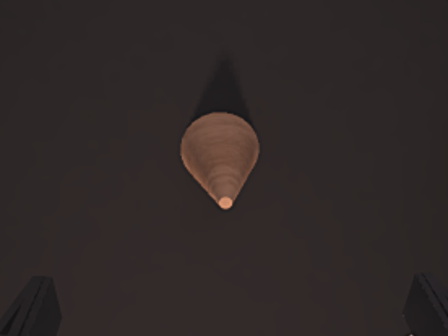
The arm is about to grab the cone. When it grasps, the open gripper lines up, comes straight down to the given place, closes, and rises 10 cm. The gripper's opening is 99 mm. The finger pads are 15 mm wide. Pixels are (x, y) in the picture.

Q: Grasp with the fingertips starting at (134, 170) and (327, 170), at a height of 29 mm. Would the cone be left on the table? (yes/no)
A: no
